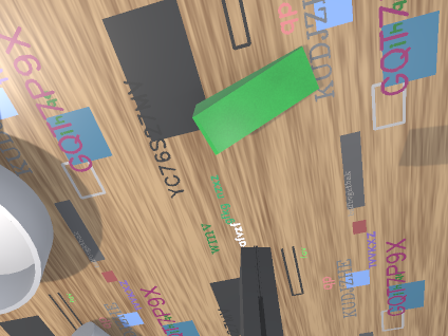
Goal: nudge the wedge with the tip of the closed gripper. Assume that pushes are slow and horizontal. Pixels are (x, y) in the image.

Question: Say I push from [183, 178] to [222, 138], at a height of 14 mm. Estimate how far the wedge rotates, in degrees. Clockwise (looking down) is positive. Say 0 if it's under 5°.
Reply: 0
